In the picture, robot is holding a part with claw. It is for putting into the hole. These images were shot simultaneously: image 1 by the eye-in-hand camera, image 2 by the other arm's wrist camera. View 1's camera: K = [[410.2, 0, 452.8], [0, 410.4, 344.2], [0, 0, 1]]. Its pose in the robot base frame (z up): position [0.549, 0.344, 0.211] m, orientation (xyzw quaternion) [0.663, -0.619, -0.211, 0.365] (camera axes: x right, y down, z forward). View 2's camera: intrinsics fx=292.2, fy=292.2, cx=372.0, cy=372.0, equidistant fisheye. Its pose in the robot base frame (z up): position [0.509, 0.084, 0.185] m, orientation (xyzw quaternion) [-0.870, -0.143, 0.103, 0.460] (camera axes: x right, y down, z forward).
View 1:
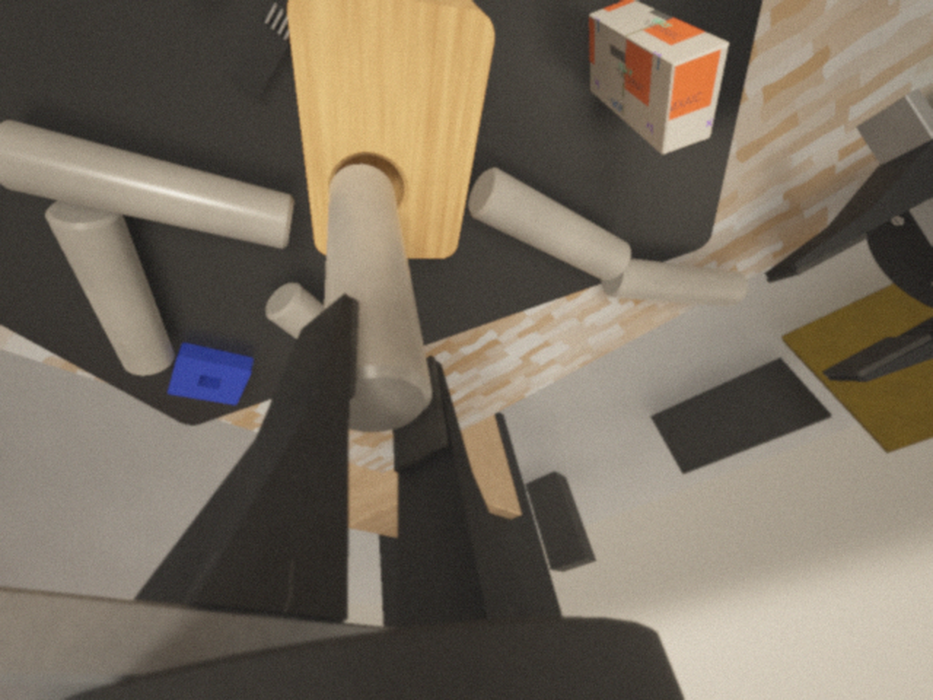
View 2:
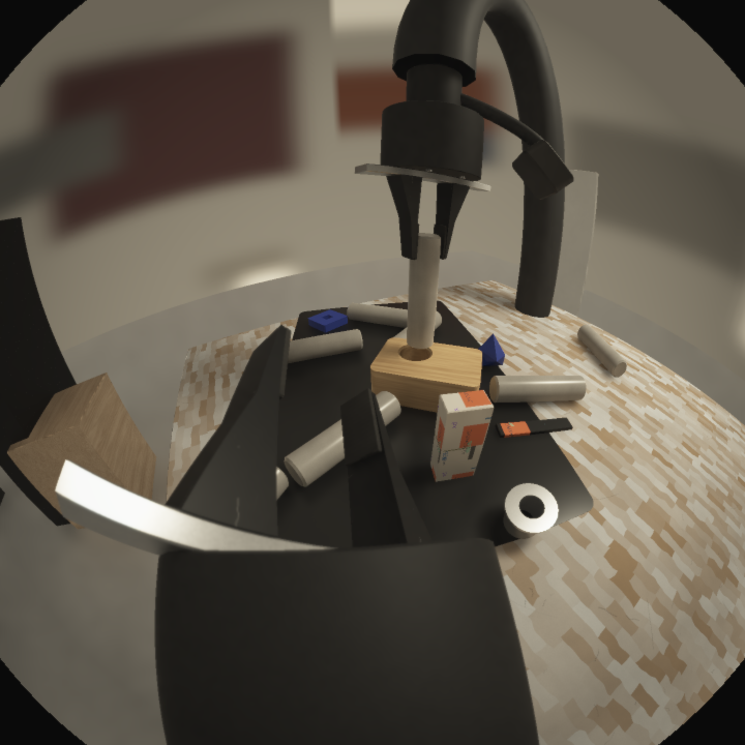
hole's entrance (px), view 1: (369, 192)
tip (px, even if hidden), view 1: (362, 194)
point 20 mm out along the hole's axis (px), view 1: (371, 216)
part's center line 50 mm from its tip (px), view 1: (367, 264)
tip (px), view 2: (419, 343)
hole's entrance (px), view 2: (415, 352)
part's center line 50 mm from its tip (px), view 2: (422, 297)
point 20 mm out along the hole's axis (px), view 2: (415, 334)
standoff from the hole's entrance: 8.7 mm
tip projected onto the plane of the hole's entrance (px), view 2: (419, 351)
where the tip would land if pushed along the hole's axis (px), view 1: (361, 184)

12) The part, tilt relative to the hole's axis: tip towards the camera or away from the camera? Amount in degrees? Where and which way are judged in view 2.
away, 0.9°

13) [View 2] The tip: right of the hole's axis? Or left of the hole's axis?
right

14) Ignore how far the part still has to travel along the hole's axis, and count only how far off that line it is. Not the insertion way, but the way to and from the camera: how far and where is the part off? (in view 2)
2.5 mm too far from the camera

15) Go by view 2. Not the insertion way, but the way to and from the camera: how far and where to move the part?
2.5 mm closer to the camera

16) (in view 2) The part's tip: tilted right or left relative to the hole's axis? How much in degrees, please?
left, 1.7°

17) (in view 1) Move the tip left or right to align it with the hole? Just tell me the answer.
right

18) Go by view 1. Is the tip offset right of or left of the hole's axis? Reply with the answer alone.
left
